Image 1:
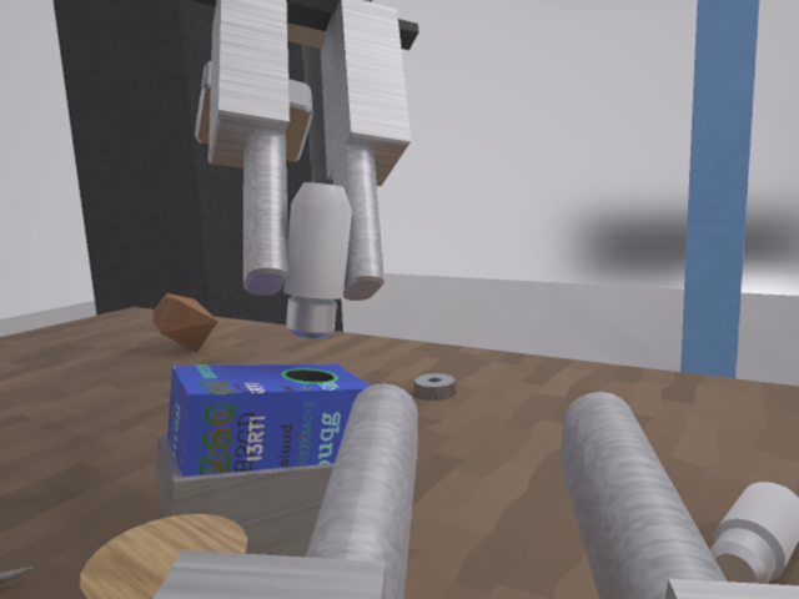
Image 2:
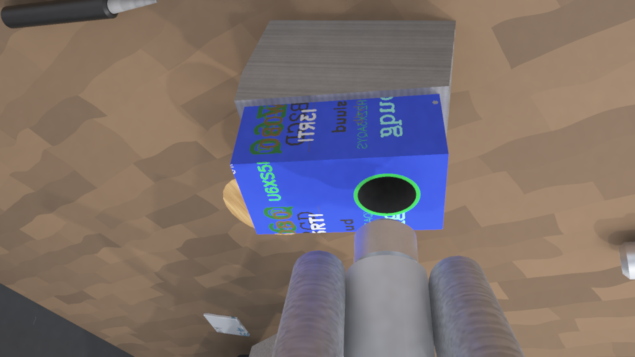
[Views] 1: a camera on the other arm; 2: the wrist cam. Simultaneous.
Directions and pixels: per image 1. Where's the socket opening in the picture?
(309, 375)
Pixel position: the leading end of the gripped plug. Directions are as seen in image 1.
(309, 335)
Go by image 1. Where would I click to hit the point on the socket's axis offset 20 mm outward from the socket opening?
(315, 317)
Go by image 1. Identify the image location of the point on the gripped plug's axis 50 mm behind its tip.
(323, 186)
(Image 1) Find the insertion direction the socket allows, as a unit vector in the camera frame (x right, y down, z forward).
[-0.11, 0.99, 0.11]
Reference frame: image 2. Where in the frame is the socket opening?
(386, 195)
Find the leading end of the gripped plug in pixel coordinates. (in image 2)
(384, 230)
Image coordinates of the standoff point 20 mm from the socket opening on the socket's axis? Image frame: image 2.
(388, 255)
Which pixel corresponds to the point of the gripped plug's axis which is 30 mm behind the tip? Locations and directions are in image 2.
(388, 339)
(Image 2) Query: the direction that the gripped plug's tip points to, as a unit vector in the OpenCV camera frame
[0.07, -0.75, 0.66]
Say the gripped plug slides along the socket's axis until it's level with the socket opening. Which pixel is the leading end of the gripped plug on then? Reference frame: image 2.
(383, 191)
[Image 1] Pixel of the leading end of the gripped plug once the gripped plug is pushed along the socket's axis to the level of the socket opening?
(305, 374)
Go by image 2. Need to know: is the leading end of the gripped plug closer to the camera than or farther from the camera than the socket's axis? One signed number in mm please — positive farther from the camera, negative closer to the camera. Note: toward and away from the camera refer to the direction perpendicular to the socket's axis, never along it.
-2.0
